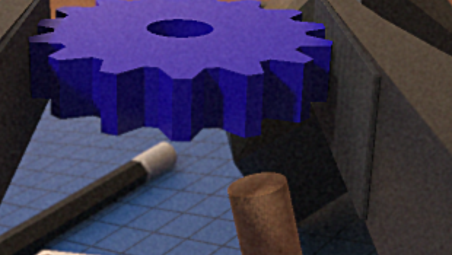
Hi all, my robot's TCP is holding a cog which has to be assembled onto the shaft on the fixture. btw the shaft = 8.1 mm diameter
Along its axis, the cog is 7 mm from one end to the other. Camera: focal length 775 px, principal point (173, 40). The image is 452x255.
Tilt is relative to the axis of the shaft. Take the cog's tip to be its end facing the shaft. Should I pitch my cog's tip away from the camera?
No.

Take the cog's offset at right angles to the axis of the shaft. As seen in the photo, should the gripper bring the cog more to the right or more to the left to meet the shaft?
It should bring it more to the right.

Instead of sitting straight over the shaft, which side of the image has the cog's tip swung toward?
Left

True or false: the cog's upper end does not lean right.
false

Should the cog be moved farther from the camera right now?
Yes

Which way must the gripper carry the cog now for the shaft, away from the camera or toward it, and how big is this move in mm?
Away from the camera, 2.2 mm.

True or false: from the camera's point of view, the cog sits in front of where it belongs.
True
